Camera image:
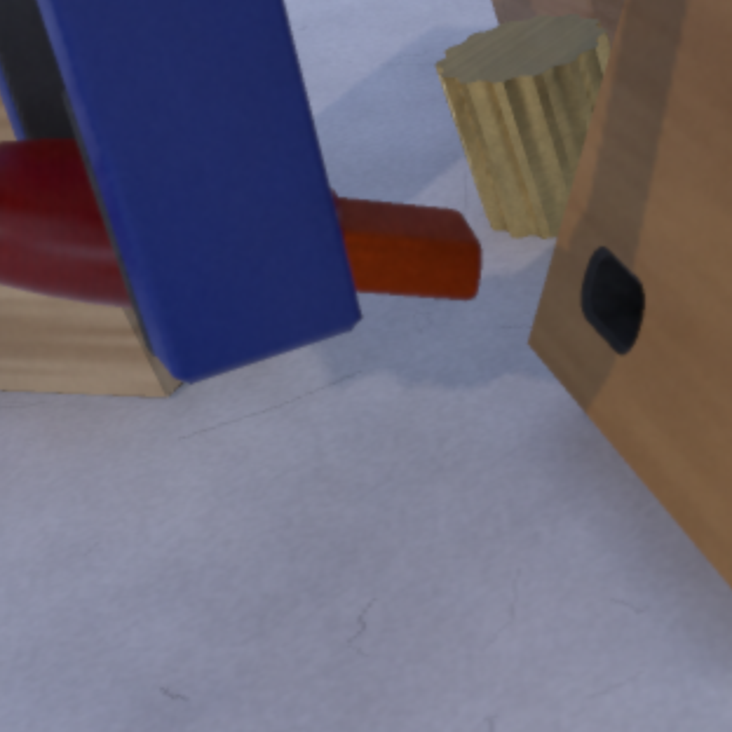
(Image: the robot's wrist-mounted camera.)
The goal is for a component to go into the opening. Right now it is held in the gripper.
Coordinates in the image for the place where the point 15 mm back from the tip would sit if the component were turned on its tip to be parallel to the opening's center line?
(246, 215)
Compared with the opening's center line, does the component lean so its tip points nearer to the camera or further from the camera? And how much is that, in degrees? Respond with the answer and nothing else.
7 deg nearer
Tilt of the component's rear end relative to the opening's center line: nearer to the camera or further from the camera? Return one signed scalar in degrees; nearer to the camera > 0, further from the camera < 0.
-7
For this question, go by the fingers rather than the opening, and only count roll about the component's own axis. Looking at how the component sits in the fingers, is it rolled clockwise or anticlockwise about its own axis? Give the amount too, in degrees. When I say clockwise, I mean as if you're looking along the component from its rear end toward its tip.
1 deg anticlockwise
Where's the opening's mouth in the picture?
(611, 299)
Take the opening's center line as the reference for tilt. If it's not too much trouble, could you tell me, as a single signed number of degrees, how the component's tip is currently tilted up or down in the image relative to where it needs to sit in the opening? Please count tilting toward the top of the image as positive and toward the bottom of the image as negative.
+5°
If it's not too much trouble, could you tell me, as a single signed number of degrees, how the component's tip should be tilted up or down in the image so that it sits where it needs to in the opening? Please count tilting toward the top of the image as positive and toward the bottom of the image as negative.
-5°
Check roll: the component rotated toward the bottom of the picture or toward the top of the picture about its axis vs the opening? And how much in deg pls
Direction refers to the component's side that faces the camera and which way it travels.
0 deg
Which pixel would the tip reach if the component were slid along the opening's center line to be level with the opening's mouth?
(637, 284)
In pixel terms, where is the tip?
(466, 254)
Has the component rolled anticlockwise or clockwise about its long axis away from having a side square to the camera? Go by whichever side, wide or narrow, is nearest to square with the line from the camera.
clockwise
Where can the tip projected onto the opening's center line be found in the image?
(443, 271)
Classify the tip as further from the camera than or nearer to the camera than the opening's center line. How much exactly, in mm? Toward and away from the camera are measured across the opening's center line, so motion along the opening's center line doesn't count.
4.0 mm nearer
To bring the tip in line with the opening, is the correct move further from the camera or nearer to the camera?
further
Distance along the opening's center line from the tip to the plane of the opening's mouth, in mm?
13.4 mm
